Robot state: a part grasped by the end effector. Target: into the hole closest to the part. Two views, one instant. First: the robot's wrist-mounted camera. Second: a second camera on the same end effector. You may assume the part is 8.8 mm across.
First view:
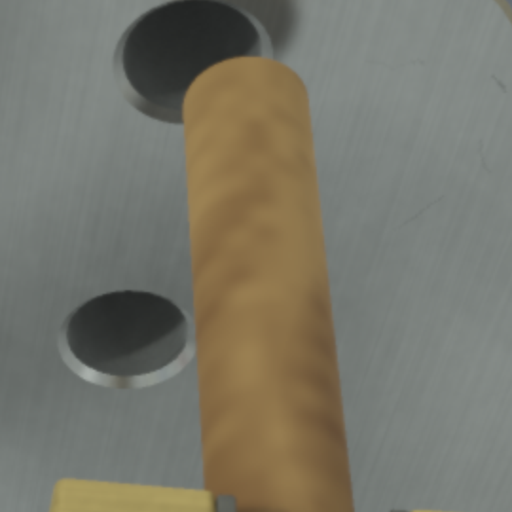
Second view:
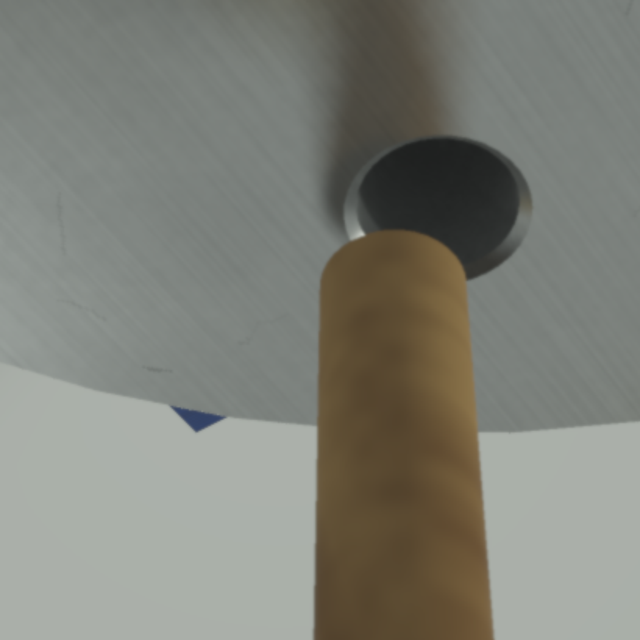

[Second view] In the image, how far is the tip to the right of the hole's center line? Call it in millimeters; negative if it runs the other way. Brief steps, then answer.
Tip at (392, 288), hole at (438, 212)
Gap along the axis ≈ 4.6 mm
Pushed straight in, it lands at (391, 240)
Its miss has a component of 48.0 px to the left
Scale that way ≈ 16.37 px/mm
Offset = 48.0 / 16.37 = 2.9 mm
So: -2.9

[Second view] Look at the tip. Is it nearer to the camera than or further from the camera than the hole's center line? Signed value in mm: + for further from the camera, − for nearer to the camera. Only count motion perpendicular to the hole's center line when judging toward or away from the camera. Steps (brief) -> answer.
The second view: tip at (392, 288), hole at (438, 212)
The first view: tip at (245, 106), hole at (192, 62)
Let g be the gap along the axis, d the offset away from the second view's camera, and s the offset to the right in the second view
s ≈ -2.9 mm
In the second view it looks 4.3 mm out along the axis: 0.6 g + 0.8 d + 0.02 s = 4.3
In the first view it looks 3.3 mm out along the axis: 0.63 g - 0.57 d - 0.54 s = 3.3
Solving: g = 4.6 mm, d = 2.0 mm
So: 2.0

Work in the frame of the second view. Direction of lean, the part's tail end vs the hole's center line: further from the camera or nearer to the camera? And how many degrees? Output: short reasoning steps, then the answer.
If it were straight, the part would be seen about 39° from end-on
It's seen about 39° from end-on
Its tail end leans 39 - 39 = 0°
So: 0 deg
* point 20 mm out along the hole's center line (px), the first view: (204, 256)
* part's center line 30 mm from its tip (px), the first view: (271, 422)
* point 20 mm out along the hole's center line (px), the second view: (452, 442)
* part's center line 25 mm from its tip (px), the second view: (402, 610)
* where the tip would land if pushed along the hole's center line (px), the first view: (242, 64)
